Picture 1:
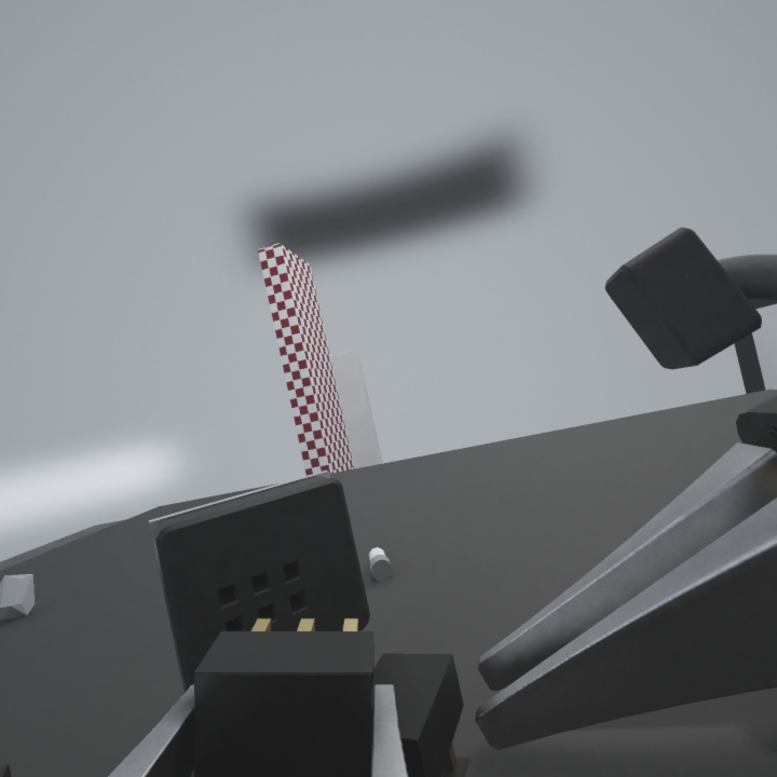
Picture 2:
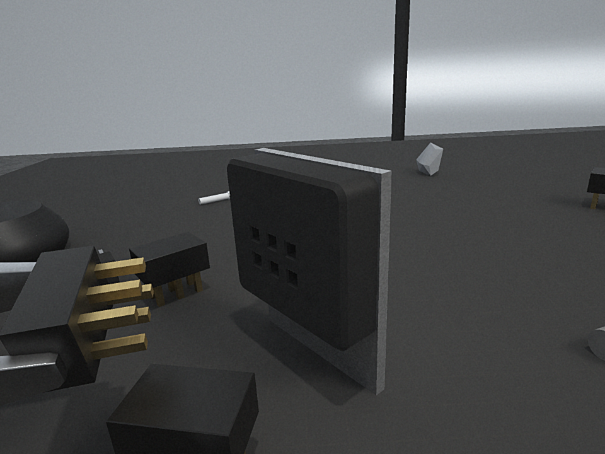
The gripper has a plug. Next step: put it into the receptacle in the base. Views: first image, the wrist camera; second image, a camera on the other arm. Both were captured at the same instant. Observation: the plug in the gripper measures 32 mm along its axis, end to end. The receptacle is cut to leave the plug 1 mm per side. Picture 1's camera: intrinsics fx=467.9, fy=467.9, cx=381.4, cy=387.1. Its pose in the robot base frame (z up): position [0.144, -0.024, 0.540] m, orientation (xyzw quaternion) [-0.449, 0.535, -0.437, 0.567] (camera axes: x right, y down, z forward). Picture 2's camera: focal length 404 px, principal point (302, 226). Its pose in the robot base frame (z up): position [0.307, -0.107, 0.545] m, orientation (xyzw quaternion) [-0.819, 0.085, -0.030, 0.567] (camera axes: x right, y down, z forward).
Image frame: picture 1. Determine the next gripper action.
Swing the plug's tail end 26.6° right and 7.8° toward the top of the picture, pivoting on its leading end. Twist it 12.0° counterclockwise, as seen from its tail end. Shift the plug 1.2 mm toward the bottom of the picture. Then guide it straight in.
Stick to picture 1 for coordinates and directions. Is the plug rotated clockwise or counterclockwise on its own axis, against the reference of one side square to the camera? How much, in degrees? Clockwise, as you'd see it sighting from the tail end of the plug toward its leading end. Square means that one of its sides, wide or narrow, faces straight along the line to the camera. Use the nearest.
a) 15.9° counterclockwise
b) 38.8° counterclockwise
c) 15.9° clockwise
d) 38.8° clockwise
a
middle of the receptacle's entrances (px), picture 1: (264, 599)
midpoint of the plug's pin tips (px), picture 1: (307, 646)
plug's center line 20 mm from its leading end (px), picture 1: (294, 694)
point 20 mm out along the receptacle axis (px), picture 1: (278, 615)
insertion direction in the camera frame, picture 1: [-0.45, 0.12, 0.88]
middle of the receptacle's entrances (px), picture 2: (272, 255)
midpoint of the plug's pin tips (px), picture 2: (145, 301)
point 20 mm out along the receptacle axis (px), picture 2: (229, 272)
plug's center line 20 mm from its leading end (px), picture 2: (79, 312)
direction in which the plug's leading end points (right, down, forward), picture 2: [0.97, -0.14, 0.18]
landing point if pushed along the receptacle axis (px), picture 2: (272, 253)
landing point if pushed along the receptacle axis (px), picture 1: (264, 595)
